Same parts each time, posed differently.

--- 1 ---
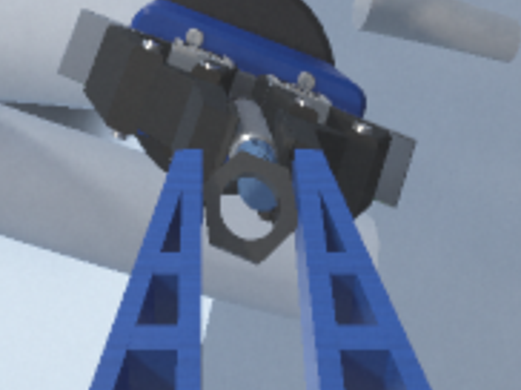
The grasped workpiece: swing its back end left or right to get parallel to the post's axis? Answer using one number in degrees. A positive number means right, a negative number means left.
0
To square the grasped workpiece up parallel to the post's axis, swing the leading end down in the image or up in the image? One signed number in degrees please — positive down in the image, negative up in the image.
-18
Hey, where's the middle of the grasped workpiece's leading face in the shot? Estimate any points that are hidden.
(247, 209)
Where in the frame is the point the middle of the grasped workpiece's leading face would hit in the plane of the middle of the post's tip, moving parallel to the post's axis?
(242, 181)

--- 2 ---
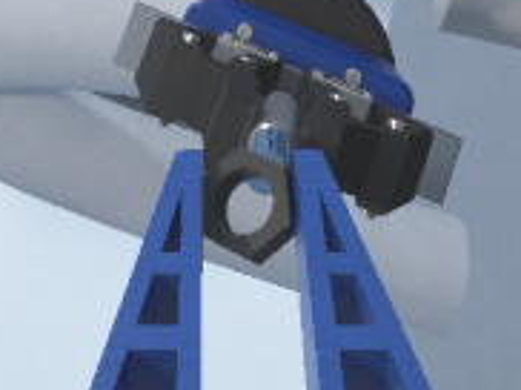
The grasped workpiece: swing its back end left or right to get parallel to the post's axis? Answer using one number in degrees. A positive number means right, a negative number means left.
11
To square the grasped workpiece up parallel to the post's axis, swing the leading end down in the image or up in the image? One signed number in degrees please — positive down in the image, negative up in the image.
-23
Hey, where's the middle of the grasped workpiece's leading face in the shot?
(255, 210)
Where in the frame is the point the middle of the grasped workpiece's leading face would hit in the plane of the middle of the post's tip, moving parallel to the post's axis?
(265, 170)

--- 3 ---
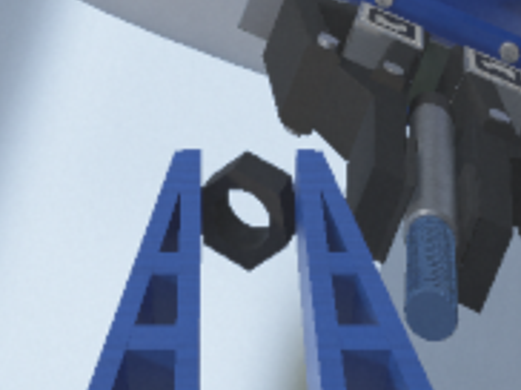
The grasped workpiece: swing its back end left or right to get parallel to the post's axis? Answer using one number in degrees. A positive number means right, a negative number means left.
7
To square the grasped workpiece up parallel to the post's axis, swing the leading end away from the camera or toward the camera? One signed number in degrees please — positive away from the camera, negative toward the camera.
2
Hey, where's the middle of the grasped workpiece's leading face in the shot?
(255, 198)
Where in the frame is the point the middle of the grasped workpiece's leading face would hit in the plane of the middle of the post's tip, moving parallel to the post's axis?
(256, 195)

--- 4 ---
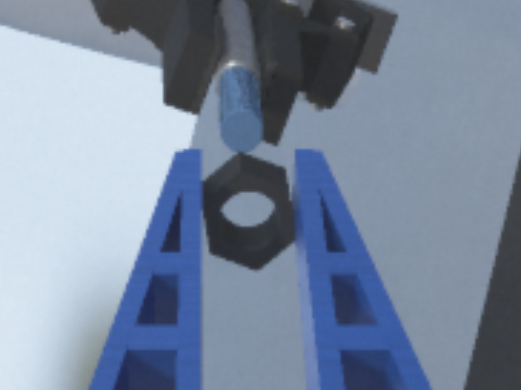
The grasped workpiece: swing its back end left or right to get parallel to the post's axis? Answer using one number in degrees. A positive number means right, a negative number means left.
0
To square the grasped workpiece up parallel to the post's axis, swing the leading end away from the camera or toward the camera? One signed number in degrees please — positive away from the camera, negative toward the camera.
0
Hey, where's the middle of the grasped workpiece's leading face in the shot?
(247, 198)
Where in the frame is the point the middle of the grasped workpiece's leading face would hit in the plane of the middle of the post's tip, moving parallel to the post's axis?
(241, 131)

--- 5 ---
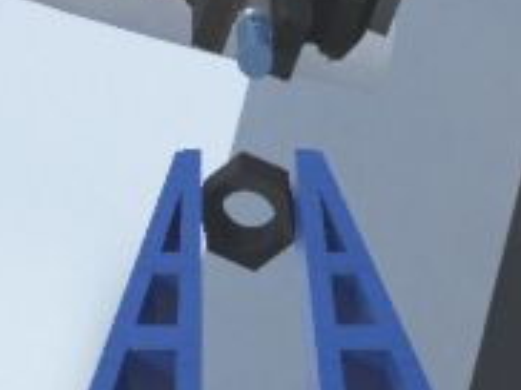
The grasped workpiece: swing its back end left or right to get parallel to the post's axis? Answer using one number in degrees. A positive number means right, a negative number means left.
4
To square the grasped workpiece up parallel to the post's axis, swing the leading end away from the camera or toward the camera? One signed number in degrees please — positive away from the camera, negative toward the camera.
0
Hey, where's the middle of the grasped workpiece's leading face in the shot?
(250, 198)
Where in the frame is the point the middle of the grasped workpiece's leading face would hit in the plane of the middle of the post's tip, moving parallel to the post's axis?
(251, 66)

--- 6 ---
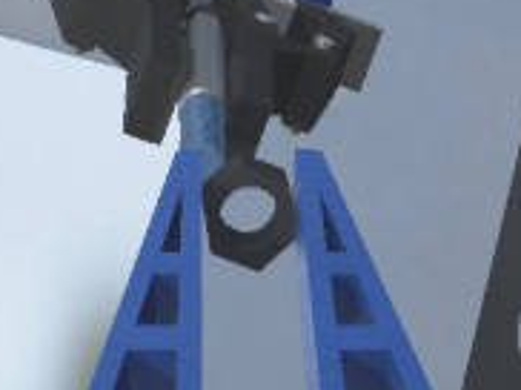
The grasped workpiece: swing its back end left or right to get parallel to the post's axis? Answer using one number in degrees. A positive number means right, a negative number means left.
-2
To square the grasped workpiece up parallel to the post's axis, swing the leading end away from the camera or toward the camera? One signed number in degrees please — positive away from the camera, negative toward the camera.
-7
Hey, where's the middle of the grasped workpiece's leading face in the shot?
(246, 201)
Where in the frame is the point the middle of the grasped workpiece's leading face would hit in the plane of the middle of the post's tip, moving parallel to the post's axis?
(244, 168)

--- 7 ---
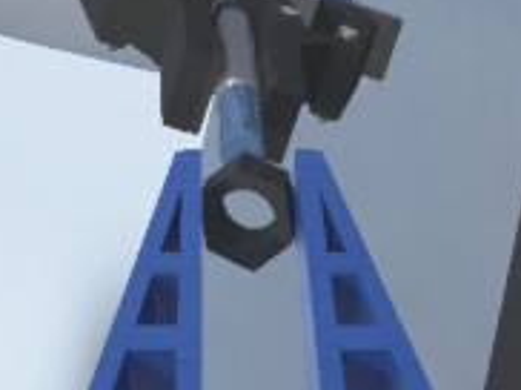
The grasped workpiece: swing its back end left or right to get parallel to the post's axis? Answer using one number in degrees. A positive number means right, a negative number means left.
10
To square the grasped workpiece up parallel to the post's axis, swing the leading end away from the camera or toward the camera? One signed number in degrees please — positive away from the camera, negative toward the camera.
-3
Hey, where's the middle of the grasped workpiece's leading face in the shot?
(251, 199)
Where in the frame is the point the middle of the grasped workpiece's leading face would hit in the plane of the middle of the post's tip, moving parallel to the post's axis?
(247, 148)

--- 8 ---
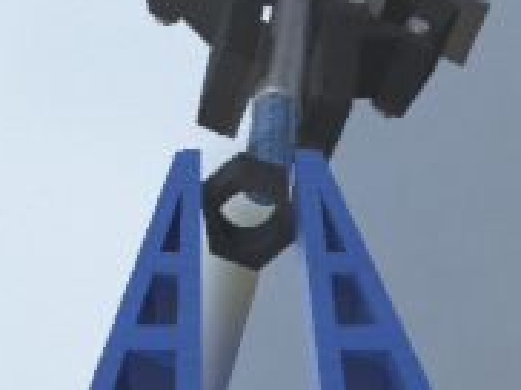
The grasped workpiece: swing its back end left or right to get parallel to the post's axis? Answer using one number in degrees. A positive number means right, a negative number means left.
-8
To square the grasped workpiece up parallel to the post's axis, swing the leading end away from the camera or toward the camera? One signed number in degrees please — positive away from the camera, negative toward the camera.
-7
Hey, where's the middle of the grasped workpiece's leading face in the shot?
(247, 198)
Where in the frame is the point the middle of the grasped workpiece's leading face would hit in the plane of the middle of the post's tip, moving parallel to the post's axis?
(250, 182)
